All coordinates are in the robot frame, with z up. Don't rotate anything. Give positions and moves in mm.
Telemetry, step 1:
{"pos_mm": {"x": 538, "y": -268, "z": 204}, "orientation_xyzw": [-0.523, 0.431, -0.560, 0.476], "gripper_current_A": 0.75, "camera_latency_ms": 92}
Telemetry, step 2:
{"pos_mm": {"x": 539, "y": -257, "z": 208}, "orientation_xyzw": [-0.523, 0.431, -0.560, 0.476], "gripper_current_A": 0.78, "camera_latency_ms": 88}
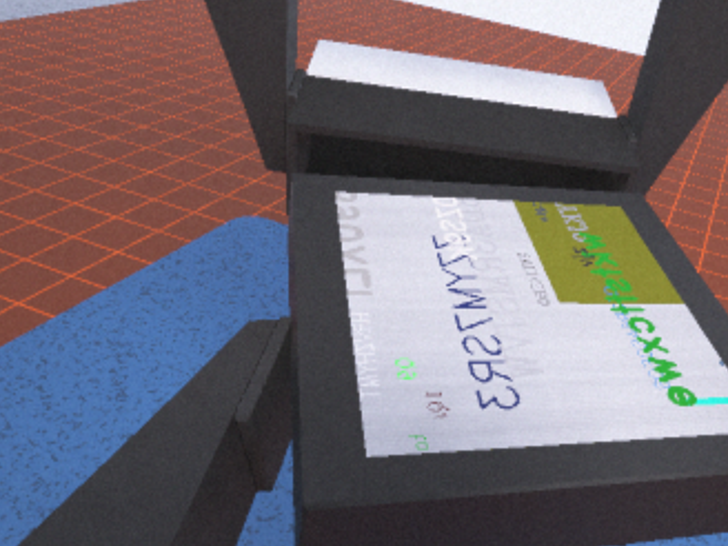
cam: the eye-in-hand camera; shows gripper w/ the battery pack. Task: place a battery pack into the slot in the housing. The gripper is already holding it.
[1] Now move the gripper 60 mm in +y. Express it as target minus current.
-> {"x": 0, "y": 60, "z": 0}
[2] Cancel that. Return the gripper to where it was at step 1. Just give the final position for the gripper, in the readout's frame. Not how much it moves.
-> {"x": 538, "y": -268, "z": 204}
